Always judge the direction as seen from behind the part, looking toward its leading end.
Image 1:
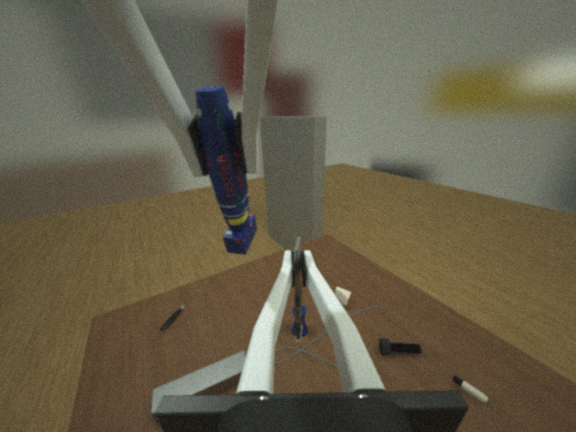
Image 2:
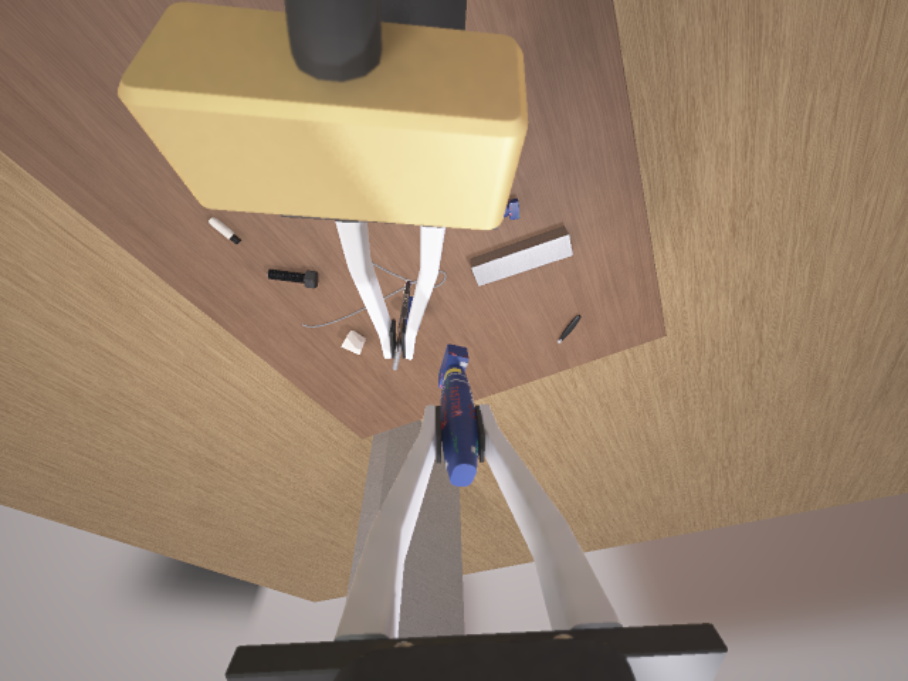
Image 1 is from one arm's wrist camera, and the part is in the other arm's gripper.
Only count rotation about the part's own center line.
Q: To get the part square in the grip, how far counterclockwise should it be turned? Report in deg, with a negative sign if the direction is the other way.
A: +14.9
